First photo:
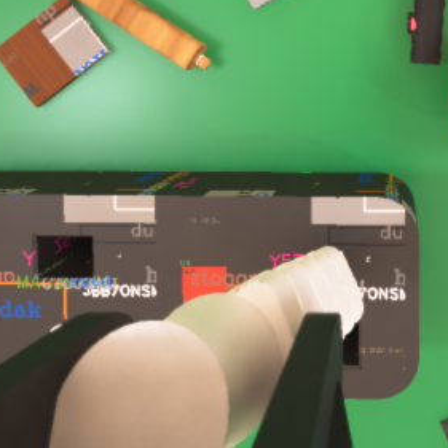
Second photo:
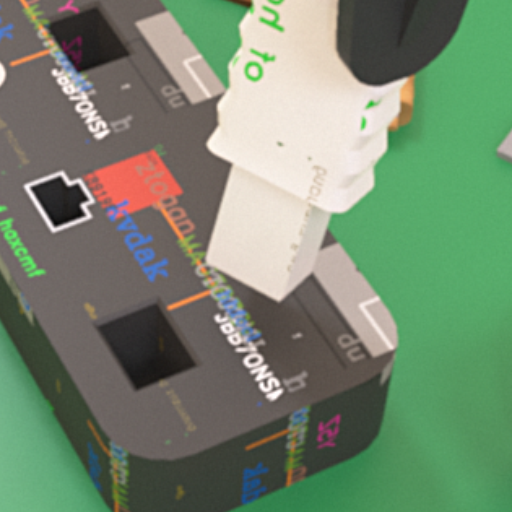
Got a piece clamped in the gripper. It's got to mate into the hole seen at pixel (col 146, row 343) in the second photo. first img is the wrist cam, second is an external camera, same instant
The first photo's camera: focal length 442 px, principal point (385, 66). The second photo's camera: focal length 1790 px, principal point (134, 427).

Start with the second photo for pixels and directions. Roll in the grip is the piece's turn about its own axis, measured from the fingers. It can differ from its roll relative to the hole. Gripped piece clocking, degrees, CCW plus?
+29°
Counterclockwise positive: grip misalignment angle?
+29°
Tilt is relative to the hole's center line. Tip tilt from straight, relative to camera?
16° toward the camera.
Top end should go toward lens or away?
toward
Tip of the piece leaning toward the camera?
Yes
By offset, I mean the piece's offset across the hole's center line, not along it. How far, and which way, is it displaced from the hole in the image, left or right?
19.8 mm right
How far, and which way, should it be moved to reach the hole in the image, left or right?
19.8 mm left
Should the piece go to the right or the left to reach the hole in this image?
The left
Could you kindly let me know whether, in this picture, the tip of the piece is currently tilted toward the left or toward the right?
The tip is tilted toward the left.
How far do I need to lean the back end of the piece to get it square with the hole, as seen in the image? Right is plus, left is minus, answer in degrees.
-12°
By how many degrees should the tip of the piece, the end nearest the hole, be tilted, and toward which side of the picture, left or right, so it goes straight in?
12° to the right
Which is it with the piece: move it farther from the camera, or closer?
Move it closer to the camera, 10.8 mm.
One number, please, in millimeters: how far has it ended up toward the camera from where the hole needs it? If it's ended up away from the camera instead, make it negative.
-10.8 mm
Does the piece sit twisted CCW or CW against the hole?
It sits twisted 30° CCW.
